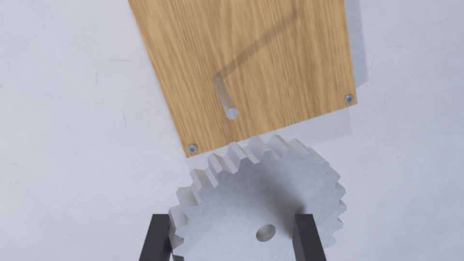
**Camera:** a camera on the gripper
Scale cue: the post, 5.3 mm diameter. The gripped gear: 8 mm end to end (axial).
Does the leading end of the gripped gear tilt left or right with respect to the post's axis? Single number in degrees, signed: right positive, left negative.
-9
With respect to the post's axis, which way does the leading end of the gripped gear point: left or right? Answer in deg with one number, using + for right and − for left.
-9
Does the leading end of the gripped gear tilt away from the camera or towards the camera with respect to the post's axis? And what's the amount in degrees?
Towards, 5°
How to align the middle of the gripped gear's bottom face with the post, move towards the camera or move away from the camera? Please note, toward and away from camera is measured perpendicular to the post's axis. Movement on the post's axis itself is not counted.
Towards
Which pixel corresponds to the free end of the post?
[232, 113]
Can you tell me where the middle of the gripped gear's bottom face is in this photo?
[253, 214]
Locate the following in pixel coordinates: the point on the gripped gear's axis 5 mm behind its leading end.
[260, 225]
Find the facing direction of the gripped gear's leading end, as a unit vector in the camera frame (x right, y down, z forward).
[-0.33, -0.40, 0.85]
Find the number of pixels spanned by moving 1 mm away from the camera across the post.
2.1
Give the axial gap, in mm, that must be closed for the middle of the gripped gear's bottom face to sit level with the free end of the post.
69 mm
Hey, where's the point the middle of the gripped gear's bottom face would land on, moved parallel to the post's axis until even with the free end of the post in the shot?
[221, 121]
